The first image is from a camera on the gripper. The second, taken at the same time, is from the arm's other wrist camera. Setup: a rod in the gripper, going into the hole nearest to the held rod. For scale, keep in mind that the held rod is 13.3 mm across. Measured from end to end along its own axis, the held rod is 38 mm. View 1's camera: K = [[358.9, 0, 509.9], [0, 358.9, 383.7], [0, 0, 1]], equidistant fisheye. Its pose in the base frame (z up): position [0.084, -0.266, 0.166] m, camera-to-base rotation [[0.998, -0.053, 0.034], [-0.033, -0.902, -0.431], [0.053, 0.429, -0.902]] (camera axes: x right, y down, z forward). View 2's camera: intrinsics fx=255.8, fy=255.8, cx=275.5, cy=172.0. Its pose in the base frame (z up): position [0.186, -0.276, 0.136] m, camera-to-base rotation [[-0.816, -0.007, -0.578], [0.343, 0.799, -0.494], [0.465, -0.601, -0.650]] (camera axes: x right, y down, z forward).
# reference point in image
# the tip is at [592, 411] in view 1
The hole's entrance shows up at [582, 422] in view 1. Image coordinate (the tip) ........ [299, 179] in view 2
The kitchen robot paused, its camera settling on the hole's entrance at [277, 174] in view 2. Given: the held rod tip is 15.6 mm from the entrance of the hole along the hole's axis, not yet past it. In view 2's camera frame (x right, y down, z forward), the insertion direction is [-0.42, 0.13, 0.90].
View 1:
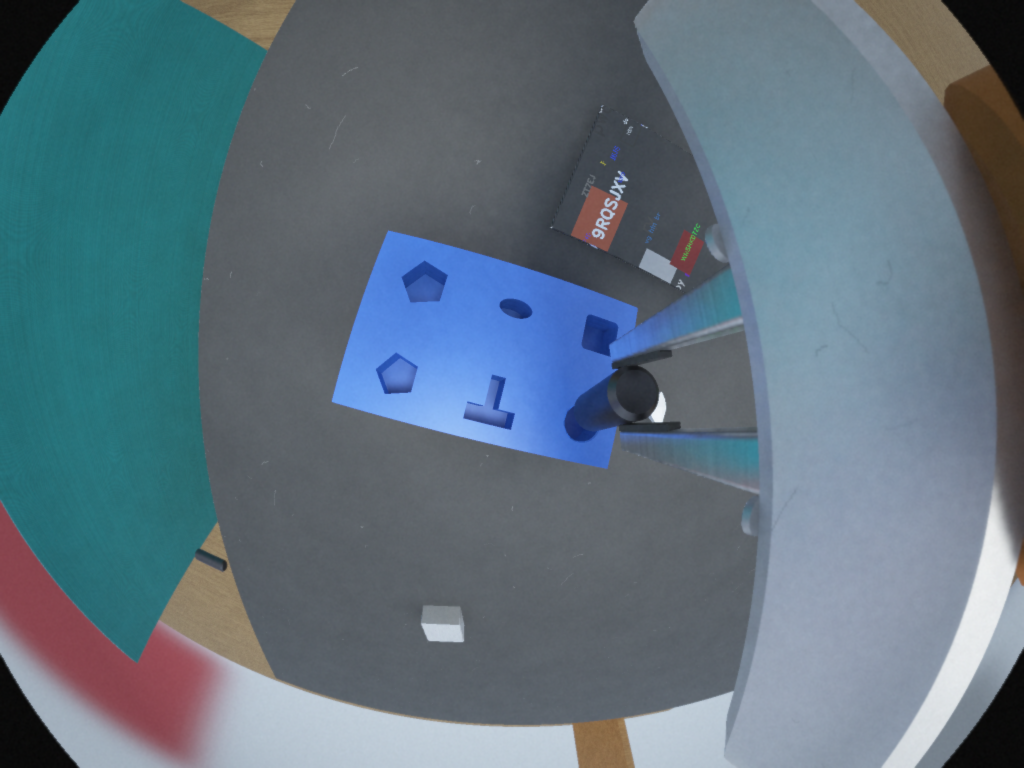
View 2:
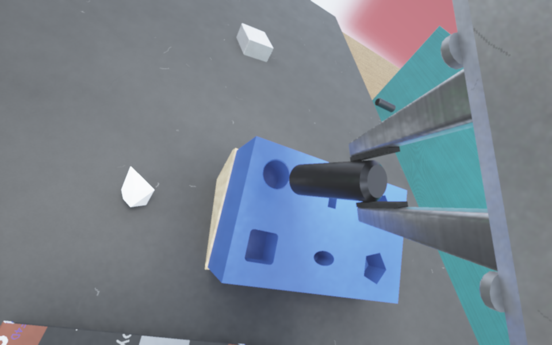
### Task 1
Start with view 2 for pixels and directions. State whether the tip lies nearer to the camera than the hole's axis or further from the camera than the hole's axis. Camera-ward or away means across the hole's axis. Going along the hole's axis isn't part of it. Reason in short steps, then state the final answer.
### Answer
View 2: tip at [299, 179], hole at [277, 174]
View 1: tip at [592, 411], hole at [582, 422]
Let g be the gap along the axis, d the offset away from view 2's camera, and s the offset downward in view 2
s ≈ 4.8 mm
In view 2 it looks 8.6 mm out along the axis: 0.45 g + 0.89 d - 0.04 s = 8.6
In view 1 it looks 2.9 mm out along the axis: 0.39 g - 0.87 d - 0.29 s = 2.9
Solving: g = 15.5 mm, d = 2.0 mm
Answer: further
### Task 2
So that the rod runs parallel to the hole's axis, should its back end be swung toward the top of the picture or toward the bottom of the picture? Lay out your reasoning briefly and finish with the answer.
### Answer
Tip at [299, 179]
30 mm back along its center line: [355, 180]
If it were straight, that would be at [345, 169]
The difference has a component of 13.5 px toward the bottom of the picture
At about 3.02 px/mm, that's 13.5 / 3.02 = 4.5 mm
Its back end leans asin(4.5 / 30) = 9° that way, so its tip points toward the top of the picture
Answer: up
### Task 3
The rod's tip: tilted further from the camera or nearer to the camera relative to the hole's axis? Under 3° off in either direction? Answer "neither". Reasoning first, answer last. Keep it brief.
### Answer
Tip at [299, 179]
30 mm back along its center line: [355, 180]
If it were straight, that would be at [345, 169]
The difference has a component of 8.6 px further from the camera
At about 2.33 px/mm, that's 8.6 / 2.33 = 3.7 mm
Its back end leans asin(3.7 / 30) = 7° that way, so its tip points nearer to the camera
Answer: nearer
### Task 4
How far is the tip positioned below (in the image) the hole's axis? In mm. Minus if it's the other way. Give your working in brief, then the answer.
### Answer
Tip at [299, 179], hole at [277, 174]
Gap along the axis ≈ 15.6 mm
Pushed straight in, it lands at [283, 183]
Its miss has a component of 9.9 px toward the bottom of the picture
Scale that way ≈ 2.06 px/mm
Offset = 9.9 / 2.06 = 4.8 mm
Answer: 4.8
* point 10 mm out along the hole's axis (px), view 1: [593, 423]
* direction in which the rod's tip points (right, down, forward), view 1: [-0.05, 0.19, 0.98]
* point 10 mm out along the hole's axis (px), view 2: [286, 171]
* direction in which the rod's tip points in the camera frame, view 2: [-0.56, 0.01, 0.83]
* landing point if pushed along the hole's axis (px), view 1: [574, 411]
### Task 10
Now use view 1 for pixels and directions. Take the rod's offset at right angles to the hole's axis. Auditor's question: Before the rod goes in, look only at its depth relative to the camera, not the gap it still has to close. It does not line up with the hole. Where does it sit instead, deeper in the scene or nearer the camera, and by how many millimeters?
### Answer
Nearer the camera, 3.3 mm
